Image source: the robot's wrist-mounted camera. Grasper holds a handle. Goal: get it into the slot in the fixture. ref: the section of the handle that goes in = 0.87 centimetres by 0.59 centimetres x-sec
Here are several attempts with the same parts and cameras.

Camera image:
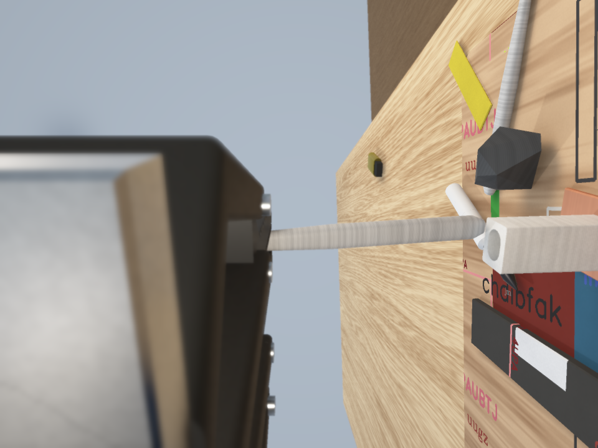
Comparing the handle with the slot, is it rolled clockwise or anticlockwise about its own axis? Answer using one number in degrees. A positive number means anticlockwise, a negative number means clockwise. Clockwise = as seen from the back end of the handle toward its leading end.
-2
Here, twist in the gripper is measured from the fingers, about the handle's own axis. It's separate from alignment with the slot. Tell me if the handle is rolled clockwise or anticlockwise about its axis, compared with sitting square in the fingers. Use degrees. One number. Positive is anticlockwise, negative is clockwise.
0
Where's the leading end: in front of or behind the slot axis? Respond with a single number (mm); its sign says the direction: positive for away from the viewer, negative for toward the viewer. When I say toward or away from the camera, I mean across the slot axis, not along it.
7

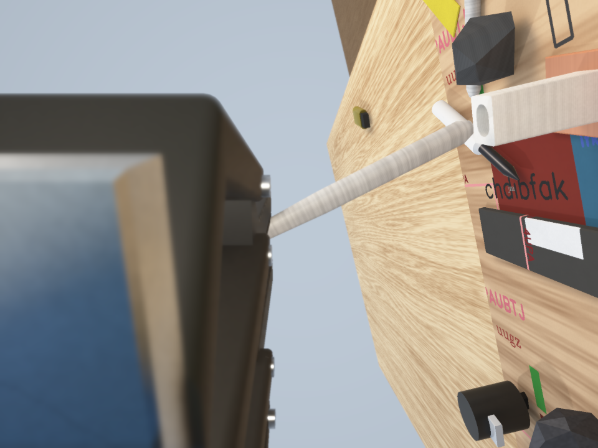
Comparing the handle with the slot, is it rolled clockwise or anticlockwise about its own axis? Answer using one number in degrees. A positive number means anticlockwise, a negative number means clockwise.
-28
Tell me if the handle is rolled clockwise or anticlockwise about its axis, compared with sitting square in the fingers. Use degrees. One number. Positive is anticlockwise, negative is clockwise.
-26
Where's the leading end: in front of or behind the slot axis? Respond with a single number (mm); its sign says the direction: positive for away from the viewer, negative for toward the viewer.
-1

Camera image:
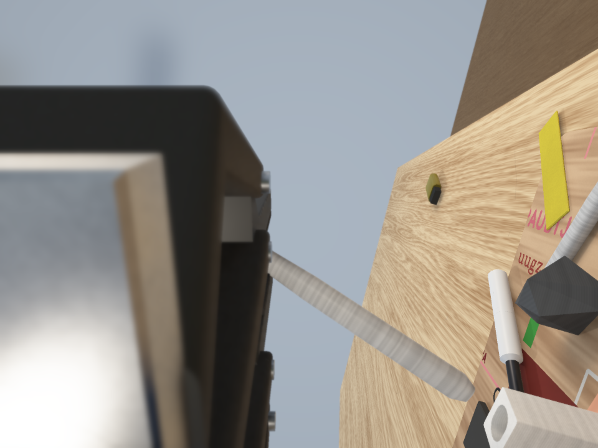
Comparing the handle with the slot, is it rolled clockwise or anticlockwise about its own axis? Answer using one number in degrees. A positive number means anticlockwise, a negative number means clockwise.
1
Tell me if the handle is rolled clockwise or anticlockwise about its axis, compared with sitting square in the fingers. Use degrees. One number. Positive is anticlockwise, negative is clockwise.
2
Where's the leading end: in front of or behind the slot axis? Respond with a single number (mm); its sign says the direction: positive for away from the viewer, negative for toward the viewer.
-5

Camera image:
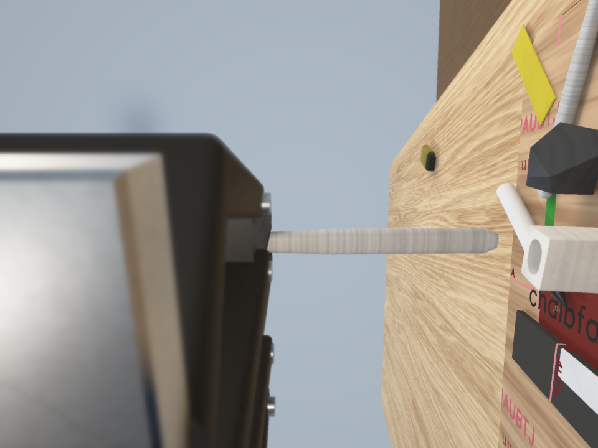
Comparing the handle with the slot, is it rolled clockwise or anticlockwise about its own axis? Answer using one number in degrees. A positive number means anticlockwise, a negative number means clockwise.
0
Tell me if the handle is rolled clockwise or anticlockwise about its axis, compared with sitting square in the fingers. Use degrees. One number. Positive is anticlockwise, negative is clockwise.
0
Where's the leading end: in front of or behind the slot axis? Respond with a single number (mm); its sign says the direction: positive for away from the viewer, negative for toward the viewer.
12

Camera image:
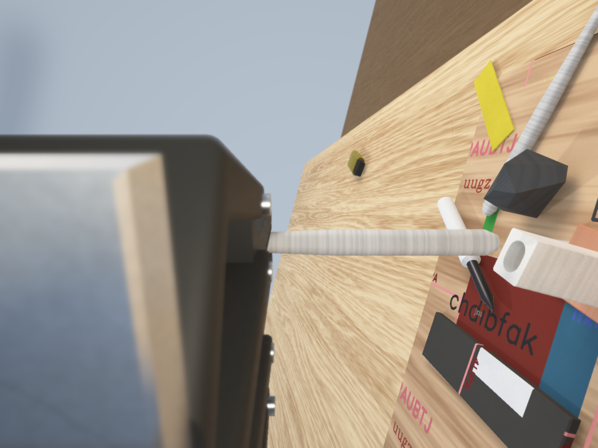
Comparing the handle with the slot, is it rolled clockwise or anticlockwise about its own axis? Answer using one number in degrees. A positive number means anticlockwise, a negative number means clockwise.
22
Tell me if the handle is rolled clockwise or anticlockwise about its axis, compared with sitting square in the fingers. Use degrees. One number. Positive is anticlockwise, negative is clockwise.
22
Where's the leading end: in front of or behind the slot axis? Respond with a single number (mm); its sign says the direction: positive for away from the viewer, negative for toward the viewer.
3

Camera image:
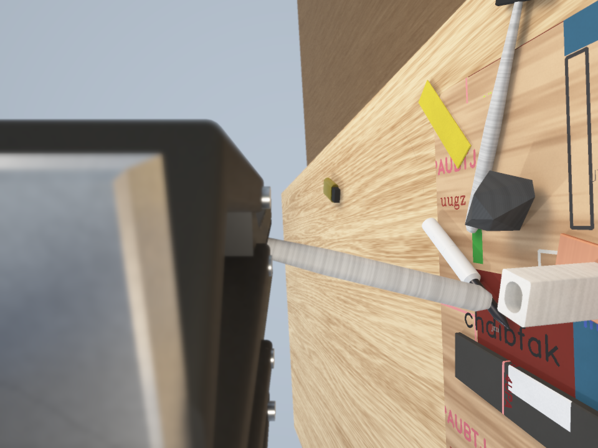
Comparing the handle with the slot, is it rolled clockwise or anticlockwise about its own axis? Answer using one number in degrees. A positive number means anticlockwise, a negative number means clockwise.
17
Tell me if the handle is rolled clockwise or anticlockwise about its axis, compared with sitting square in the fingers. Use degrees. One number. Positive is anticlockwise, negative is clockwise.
22
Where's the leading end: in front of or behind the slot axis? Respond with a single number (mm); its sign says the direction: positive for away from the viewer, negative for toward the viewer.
-2

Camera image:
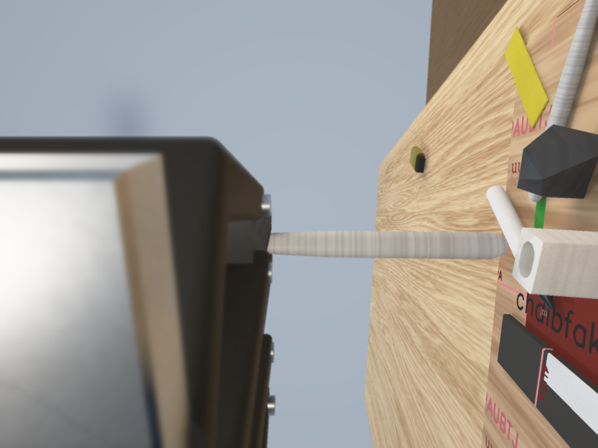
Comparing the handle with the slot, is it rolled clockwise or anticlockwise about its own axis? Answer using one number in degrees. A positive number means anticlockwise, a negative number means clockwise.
29
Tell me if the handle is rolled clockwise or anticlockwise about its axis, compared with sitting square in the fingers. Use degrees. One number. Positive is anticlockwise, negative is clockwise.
29
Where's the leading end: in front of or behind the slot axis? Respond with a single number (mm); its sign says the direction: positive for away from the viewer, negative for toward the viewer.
9

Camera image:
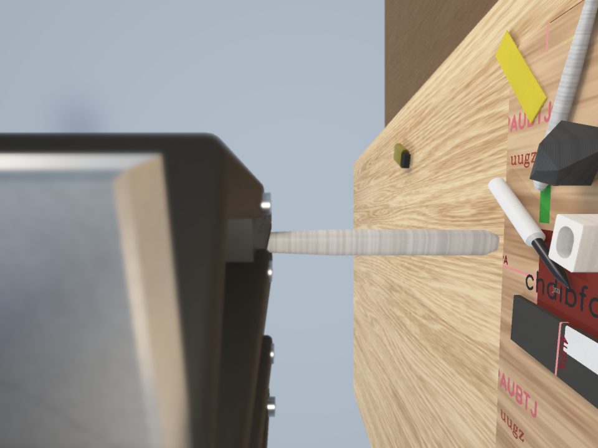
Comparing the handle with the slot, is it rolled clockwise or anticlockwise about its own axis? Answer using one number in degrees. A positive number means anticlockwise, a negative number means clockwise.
0
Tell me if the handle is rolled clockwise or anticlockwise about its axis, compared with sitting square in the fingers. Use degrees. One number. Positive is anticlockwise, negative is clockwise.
0
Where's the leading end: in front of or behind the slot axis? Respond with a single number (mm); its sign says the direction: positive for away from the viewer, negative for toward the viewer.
0
